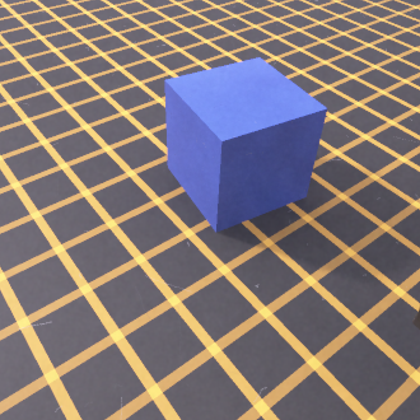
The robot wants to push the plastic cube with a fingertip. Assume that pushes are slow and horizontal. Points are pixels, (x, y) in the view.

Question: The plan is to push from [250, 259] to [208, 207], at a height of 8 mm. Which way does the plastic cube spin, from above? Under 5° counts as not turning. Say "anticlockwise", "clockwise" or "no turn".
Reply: clockwise
